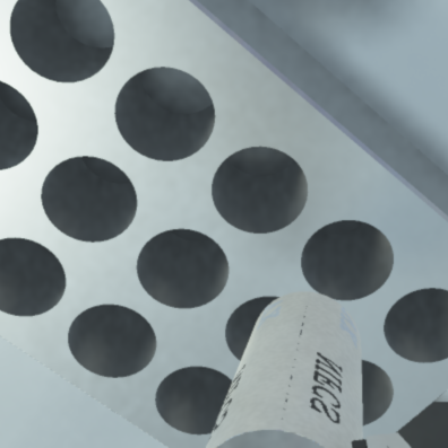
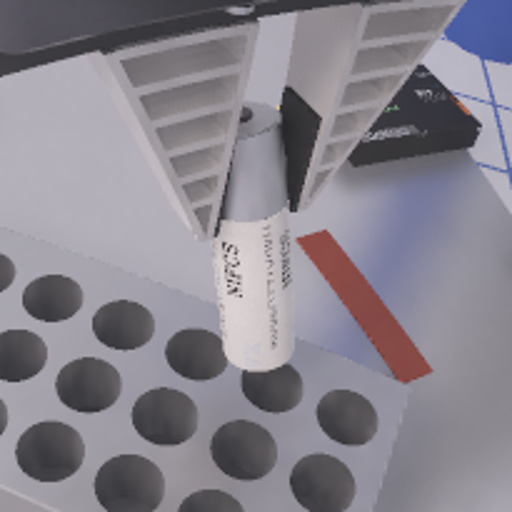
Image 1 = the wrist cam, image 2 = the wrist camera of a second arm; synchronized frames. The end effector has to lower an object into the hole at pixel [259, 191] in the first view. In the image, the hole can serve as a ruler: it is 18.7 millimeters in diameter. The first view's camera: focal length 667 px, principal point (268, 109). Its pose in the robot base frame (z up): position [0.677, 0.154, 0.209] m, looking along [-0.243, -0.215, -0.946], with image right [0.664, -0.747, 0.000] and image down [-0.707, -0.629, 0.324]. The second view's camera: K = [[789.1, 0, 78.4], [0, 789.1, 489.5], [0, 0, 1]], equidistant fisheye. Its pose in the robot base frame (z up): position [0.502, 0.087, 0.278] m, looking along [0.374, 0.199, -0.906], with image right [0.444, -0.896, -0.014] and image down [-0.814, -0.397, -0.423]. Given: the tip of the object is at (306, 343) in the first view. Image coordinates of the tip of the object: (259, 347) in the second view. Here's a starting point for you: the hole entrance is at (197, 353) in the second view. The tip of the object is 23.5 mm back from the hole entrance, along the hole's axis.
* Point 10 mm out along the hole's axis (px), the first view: (259, 215)
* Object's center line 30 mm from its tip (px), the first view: (288, 440)
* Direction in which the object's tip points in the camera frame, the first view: [0.13, -0.05, 0.99]
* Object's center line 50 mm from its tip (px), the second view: (244, 178)
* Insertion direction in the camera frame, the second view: [0.01, 0.42, 0.91]
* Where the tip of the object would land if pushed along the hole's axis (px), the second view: (244, 395)
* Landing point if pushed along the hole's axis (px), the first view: (300, 267)

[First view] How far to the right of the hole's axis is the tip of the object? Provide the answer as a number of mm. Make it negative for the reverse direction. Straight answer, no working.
7.5

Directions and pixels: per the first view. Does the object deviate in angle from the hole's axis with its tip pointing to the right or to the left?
Right

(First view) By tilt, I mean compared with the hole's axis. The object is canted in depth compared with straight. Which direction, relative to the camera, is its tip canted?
Away from the camera

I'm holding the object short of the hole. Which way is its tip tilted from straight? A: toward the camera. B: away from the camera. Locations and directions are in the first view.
B

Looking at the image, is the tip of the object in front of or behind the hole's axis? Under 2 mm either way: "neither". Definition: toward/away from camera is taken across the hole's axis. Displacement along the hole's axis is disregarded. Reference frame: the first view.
Behind

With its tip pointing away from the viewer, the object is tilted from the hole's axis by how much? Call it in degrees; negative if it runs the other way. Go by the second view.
-10

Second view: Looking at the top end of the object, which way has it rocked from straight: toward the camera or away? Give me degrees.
Away from the camera, 10°

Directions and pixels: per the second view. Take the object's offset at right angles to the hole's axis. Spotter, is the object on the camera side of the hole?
Yes

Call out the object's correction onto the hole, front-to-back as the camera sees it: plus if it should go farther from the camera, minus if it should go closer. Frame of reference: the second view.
+10.1 mm
